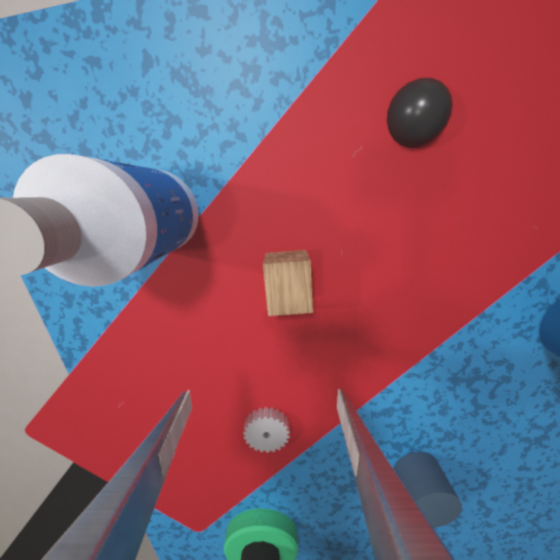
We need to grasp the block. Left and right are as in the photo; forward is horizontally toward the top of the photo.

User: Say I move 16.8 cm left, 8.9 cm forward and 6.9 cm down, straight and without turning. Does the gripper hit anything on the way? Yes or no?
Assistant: Yes
